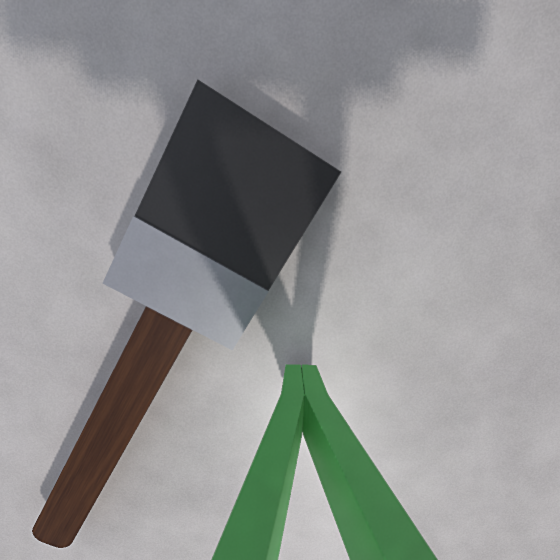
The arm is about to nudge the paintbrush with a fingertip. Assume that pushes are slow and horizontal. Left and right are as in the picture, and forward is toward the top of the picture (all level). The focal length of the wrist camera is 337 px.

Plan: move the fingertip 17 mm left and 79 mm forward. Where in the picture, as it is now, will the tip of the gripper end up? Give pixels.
[253, 172]

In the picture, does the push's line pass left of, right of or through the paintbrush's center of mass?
Right of it

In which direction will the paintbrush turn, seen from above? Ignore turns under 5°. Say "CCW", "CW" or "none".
CCW
